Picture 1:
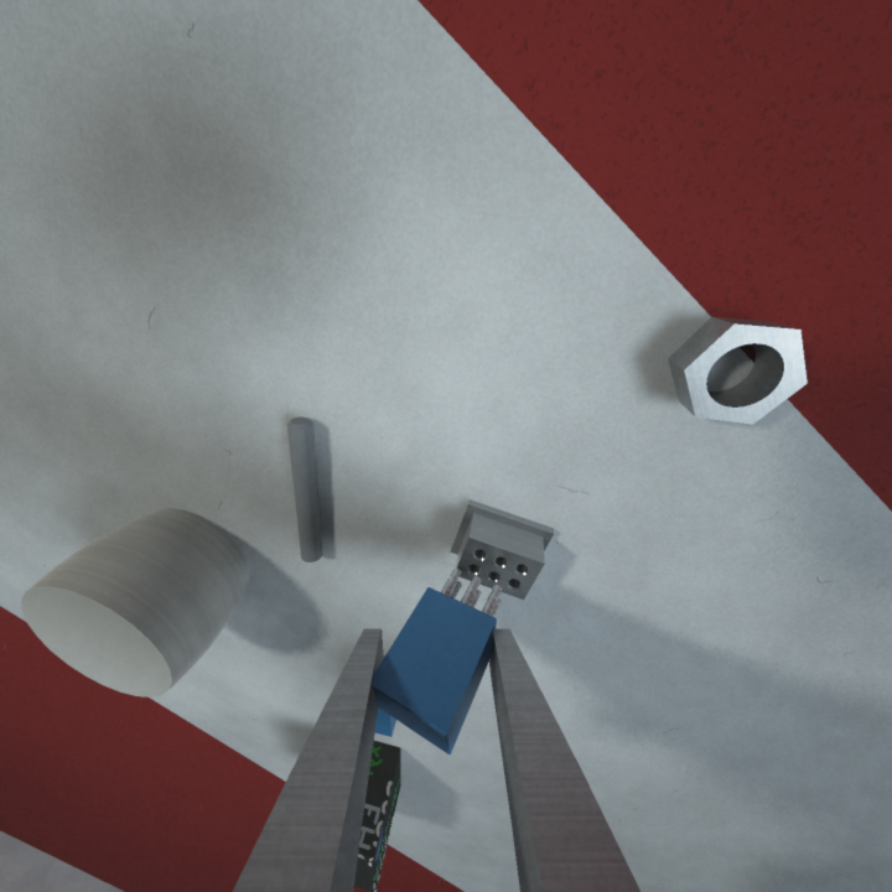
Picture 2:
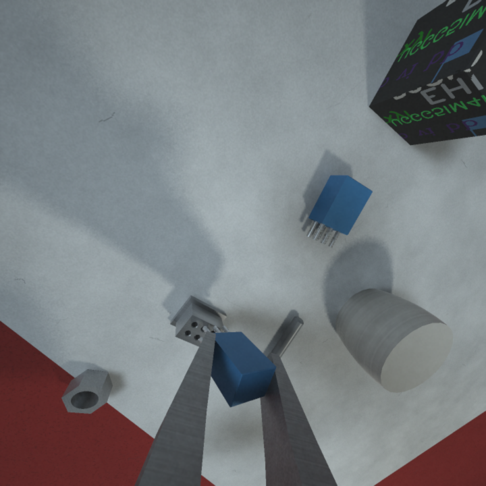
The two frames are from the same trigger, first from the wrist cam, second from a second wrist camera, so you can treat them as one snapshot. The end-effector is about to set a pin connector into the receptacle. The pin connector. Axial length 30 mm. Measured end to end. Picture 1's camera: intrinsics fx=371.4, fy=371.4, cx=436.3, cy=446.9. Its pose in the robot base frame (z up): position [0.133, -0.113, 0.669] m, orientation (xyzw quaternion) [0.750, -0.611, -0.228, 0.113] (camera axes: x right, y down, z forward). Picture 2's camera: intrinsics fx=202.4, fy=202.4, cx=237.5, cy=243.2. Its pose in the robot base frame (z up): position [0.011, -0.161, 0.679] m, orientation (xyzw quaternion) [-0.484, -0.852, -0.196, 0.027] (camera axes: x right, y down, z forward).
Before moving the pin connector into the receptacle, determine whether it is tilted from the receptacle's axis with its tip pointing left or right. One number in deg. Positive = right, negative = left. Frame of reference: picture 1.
17.3
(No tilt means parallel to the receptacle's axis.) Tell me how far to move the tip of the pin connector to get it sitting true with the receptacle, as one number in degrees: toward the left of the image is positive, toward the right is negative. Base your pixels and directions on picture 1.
17.3°
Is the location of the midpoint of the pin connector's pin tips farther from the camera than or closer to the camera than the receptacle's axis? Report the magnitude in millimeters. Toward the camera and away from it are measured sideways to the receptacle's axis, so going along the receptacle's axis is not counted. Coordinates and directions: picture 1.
4 mm farther
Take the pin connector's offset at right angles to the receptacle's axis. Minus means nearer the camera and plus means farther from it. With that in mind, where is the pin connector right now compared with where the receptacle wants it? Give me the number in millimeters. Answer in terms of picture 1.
+4 mm
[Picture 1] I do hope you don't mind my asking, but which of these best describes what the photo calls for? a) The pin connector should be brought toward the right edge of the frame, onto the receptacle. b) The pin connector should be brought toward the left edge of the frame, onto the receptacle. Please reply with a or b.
a
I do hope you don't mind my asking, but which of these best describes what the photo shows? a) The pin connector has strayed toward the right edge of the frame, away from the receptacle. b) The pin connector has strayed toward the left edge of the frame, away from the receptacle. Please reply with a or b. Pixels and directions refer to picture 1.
b
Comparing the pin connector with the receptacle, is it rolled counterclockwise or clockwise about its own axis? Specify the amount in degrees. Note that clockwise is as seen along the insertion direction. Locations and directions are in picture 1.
15.7° counterclockwise
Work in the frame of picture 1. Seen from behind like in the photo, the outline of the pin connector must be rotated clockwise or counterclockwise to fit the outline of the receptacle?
clockwise
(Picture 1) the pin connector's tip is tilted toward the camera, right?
yes
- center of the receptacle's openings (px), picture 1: (497, 569)
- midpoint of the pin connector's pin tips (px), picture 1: (477, 585)
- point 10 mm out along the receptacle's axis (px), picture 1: (494, 604)
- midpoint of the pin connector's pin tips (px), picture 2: (212, 333)
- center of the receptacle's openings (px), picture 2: (200, 333)
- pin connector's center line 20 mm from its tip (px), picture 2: (237, 364)
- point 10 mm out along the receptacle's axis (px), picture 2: (202, 351)
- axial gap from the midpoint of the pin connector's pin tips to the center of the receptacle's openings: 2 mm
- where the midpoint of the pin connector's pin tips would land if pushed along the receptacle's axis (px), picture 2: (212, 329)
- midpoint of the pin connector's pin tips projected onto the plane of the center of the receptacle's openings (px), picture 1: (478, 577)
